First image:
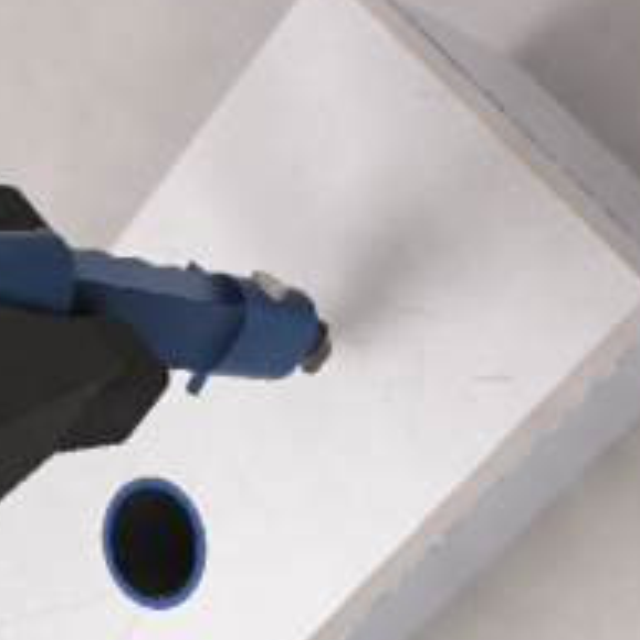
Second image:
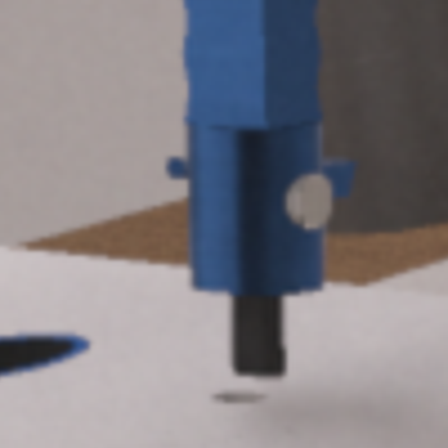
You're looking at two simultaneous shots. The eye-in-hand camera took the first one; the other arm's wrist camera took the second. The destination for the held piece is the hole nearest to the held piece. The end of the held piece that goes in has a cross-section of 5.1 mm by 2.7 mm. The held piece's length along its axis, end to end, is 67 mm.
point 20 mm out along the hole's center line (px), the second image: [206, 163]
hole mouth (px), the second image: [238, 397]
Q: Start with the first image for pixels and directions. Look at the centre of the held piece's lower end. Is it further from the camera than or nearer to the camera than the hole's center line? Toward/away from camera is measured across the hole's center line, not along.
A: nearer
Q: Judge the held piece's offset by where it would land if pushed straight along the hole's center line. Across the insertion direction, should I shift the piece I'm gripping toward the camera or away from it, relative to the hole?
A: I should shift it away from the camera.
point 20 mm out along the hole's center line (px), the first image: [222, 360]
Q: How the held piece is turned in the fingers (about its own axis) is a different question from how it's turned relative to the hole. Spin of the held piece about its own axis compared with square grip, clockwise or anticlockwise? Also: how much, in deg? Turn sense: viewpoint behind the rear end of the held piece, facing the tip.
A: anticlockwise, 8.8°
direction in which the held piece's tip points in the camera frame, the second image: [0.02, 0.99, 0.10]
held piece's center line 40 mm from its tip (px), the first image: [82, 303]
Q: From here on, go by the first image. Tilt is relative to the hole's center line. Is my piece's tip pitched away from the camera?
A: No.
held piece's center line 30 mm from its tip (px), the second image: [250, 14]
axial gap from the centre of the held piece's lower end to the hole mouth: 2 mm
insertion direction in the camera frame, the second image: [0.14, 0.98, 0.14]
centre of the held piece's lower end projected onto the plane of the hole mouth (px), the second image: [262, 398]
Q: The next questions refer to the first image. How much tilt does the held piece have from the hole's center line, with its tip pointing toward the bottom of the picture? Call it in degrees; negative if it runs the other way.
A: 6.1
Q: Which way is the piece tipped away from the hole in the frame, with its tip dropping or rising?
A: dropping
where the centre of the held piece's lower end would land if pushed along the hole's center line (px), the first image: [324, 338]
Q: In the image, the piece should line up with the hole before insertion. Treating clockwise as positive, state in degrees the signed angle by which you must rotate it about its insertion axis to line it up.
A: +10.4°
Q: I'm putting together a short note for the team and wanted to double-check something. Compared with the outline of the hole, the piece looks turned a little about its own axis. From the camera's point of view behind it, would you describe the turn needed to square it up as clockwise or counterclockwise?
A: Clockwise
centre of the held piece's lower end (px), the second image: [259, 374]
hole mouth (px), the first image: [315, 355]
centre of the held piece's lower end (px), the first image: [315, 338]
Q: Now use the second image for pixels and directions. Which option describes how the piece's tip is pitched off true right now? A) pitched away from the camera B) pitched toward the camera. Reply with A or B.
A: B
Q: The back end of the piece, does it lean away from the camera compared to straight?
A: Yes
